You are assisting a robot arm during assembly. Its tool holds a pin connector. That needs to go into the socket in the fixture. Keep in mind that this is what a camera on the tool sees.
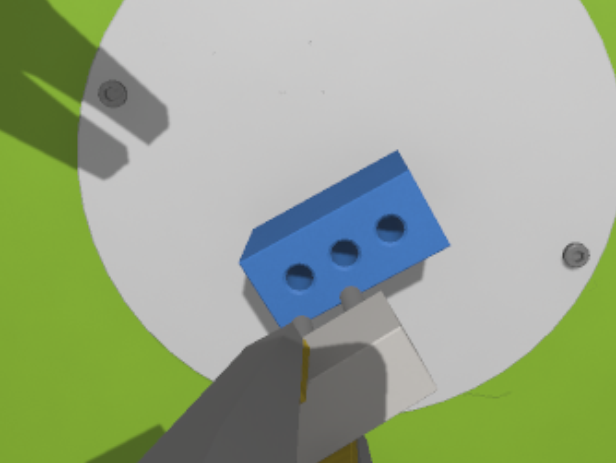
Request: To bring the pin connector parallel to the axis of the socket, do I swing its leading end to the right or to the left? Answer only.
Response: right

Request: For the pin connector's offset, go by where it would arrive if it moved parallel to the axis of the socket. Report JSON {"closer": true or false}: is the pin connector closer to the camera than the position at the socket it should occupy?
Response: {"closer": false}

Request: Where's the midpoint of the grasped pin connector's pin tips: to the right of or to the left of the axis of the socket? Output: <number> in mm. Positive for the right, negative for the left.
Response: -8.8

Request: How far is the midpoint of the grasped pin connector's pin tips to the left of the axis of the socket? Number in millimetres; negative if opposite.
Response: 8.8

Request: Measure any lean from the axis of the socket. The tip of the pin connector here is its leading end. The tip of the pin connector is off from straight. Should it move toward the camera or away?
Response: toward

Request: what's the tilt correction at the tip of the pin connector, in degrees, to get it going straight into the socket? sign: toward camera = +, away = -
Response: +2°

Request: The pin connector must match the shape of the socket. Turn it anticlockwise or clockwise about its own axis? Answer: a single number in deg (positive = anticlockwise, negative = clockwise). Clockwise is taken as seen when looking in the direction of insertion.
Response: 0

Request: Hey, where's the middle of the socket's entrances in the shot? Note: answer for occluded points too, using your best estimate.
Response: (344, 254)

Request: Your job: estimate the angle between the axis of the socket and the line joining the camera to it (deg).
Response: 21

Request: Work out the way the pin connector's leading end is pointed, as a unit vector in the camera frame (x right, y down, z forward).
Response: [-0.15, -0.19, 0.97]

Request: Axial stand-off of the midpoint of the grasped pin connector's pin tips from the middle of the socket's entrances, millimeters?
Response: 13.8 mm

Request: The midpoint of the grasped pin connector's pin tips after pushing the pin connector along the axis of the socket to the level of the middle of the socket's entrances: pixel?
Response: (304, 297)

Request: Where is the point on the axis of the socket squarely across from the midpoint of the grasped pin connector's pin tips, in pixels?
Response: (345, 278)

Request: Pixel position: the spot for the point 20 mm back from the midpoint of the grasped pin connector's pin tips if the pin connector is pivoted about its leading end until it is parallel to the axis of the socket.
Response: (295, 379)

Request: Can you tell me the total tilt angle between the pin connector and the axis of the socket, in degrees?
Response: 8

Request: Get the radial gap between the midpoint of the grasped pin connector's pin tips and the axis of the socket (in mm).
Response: 14.0
